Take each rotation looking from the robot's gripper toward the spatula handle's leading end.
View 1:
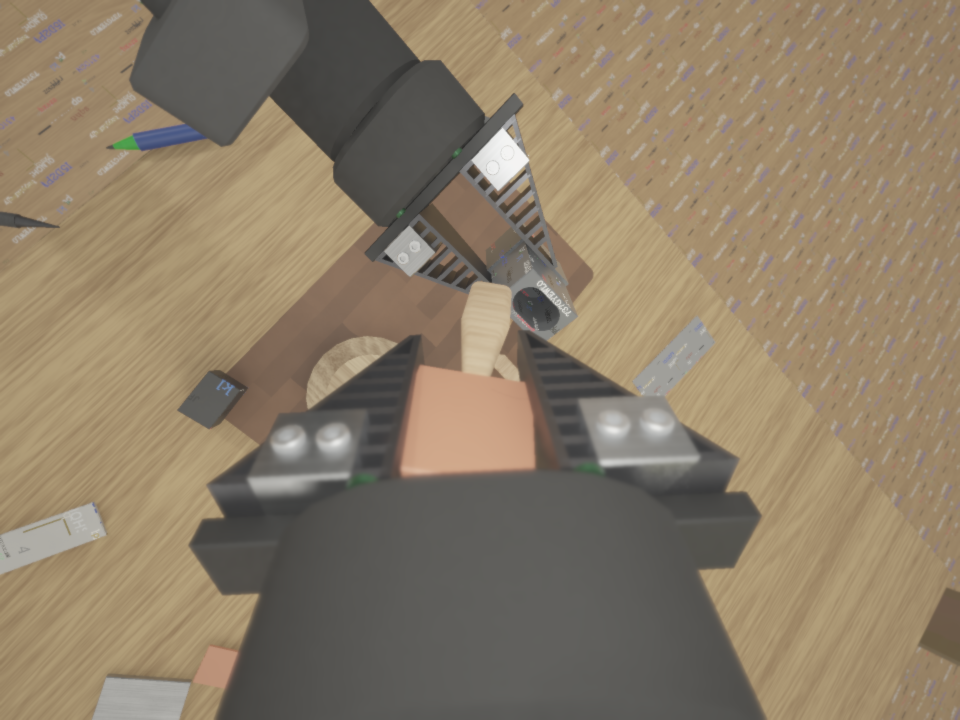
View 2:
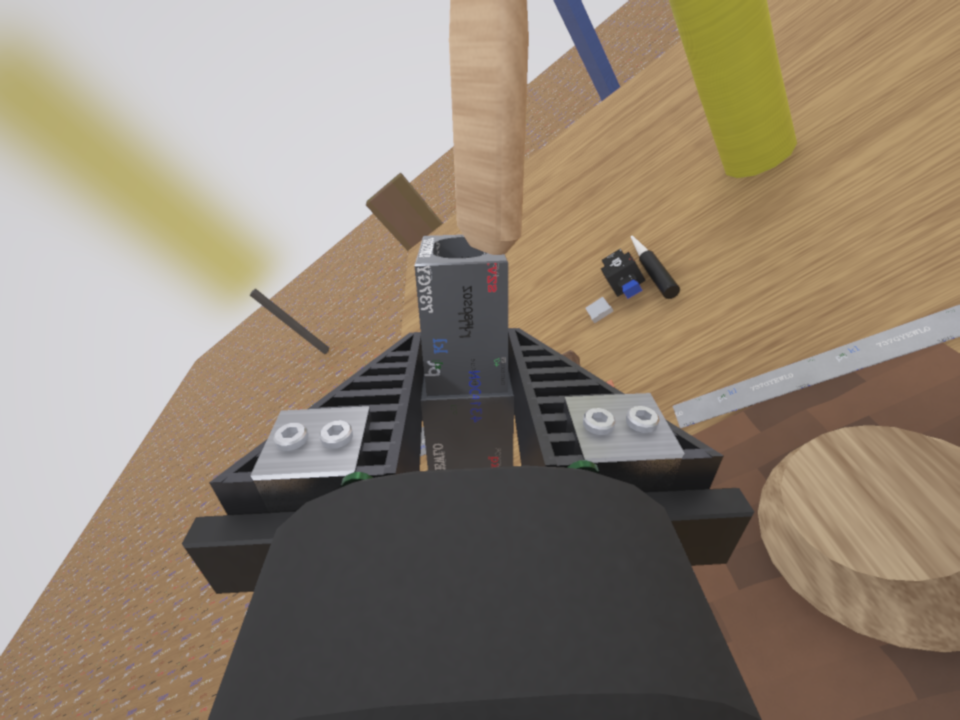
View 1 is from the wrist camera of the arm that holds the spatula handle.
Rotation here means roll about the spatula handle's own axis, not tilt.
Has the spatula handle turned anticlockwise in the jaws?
No

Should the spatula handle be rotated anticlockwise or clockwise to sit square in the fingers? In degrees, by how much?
Anticlockwise, 9.8°

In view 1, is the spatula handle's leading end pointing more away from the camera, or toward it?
Away
